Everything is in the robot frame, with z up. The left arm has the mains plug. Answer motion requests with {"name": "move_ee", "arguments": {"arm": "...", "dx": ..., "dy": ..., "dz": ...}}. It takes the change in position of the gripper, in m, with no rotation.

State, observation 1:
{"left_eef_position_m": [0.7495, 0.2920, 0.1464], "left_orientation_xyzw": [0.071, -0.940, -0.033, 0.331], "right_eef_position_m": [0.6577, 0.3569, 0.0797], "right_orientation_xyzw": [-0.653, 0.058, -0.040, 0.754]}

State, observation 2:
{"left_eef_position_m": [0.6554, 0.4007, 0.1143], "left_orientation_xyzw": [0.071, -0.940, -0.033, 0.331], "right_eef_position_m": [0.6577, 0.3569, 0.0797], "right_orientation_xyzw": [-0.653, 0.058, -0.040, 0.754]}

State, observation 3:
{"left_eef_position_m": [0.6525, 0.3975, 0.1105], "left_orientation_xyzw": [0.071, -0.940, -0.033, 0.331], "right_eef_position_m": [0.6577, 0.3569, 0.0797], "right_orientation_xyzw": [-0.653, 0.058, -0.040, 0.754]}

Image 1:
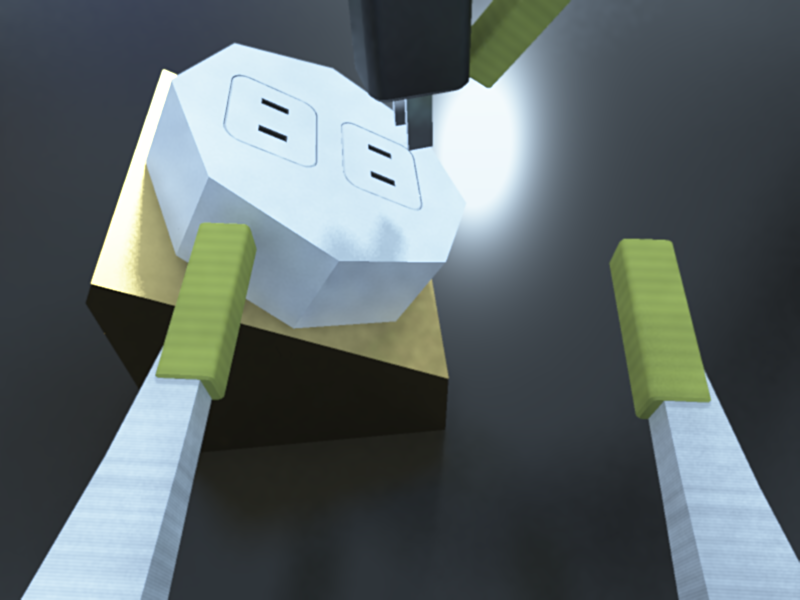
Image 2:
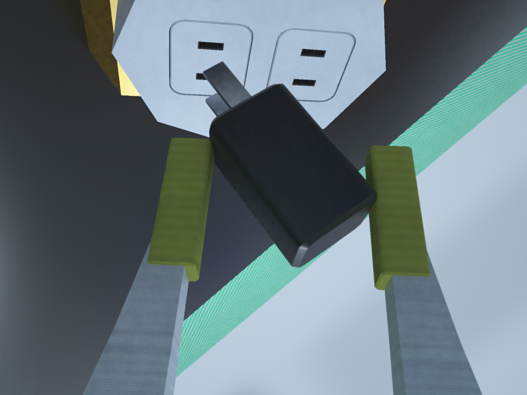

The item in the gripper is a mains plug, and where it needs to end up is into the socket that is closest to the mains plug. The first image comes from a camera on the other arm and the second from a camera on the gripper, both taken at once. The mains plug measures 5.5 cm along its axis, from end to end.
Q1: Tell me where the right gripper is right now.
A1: [0.6577, 0.3569, 0.0797]

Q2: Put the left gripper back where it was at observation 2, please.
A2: {"name": "move_ee", "arguments": {"arm": "left", "dx": 0.0029, "dy": 0.0032, "dz": 0.0038}}

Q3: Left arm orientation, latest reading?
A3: [0.071, -0.940, -0.033, 0.331]
